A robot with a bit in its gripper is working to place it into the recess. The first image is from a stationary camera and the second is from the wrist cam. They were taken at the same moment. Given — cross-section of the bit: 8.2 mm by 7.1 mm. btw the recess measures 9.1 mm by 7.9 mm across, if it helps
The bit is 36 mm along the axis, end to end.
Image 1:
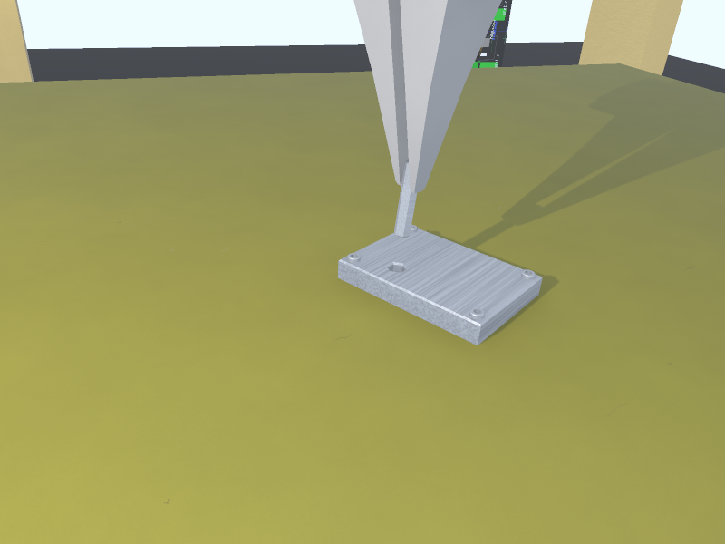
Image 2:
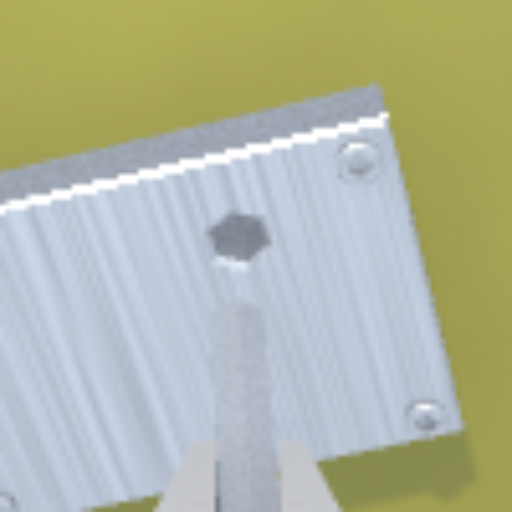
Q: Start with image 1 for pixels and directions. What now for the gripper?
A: Swing the bit's rear end 4° to the left and 6° nearer to the camera, pivoting on its leading end. Turn it 15° anticlockwise, as seen from its rear end. Move the bit 1 mm to the left. Then push it straight in.
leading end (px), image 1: (401, 234)
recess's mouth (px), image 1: (397, 267)
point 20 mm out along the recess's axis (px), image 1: (400, 231)
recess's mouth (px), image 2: (239, 241)
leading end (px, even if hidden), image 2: (237, 318)
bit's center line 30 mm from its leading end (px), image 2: (248, 494)
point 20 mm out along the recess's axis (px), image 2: (240, 323)
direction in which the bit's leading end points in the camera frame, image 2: [-0.05, -0.52, 0.85]
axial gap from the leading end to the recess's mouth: 18 mm
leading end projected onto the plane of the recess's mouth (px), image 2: (236, 244)
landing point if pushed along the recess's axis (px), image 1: (398, 267)
